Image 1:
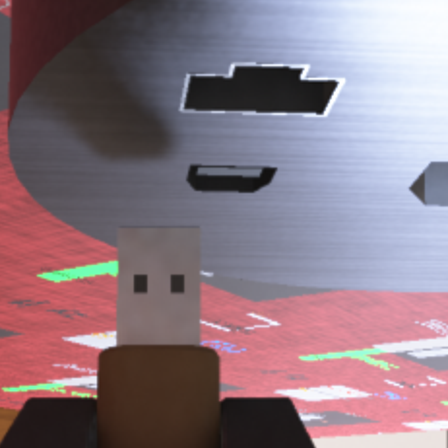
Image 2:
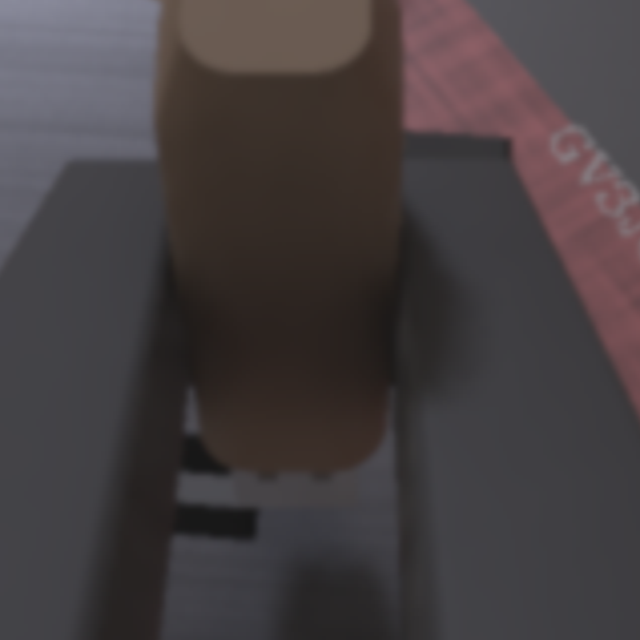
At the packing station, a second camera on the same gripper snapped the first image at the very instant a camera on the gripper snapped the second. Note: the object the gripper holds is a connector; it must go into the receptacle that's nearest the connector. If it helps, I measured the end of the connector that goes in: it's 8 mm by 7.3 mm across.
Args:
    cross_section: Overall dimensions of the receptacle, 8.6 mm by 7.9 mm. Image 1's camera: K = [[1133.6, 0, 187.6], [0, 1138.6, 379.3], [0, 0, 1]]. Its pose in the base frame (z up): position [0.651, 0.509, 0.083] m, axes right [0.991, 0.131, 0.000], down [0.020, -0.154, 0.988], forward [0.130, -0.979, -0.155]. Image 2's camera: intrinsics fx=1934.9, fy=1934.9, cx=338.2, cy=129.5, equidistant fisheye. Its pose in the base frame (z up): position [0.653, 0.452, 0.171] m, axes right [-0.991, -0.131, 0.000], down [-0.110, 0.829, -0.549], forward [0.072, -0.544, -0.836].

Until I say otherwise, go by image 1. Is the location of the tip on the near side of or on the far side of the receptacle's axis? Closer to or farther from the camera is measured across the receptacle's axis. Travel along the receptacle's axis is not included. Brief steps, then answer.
Image 1: tip at [160, 236], receptacle at [229, 179]
Image 2: tip at [297, 458], receptacle at [200, 484]
Let g be the gap along the axis, d the offset away from image 1's camera, and s the offset to the right in image 1
s ≈ -6.9 mm
In image 1 it looks 5.5 mm out along the axis: 0.95 g + 0.32 d + 0.01 s = 5.5
In image 2 it looks 0.7 mm out along the axis: 0.39 g + 0.91 d + 0.16 s = 0.7
Solving: g = 6.1 mm, d = -0.6 mm
Answer: near side
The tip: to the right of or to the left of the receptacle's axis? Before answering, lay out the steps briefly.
Tip at [160, 236], receptacle at [229, 179]
Gap along the axis ≈ 6.1 mm
Pushed straight in, it lands at [160, 177]
Its miss has a component of 69.0 px left
Scale that way ≈ 9.97 px/mm
Offset = 69.0 / 9.97 = 6.9 mm
Answer: left
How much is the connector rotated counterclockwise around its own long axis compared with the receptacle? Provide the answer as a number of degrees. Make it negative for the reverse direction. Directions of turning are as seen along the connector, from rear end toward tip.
5
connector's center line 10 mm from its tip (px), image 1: [159, 335]
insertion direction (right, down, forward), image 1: [0.00, -0.99, 0.15]
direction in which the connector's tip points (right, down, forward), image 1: [0.00, -0.99, 0.15]
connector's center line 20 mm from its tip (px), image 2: [290, 321]
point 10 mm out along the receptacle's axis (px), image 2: [190, 425]
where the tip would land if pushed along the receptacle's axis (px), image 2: [299, 493]
